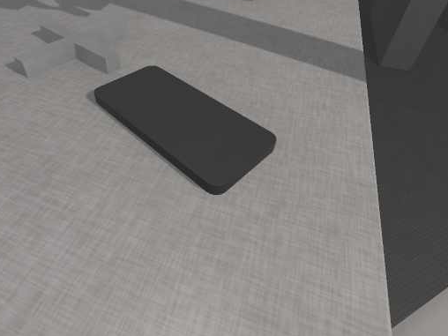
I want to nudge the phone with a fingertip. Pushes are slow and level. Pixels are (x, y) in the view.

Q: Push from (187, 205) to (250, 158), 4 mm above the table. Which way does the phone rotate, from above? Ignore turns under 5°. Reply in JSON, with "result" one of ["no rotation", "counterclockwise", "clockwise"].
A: {"result": "counterclockwise"}
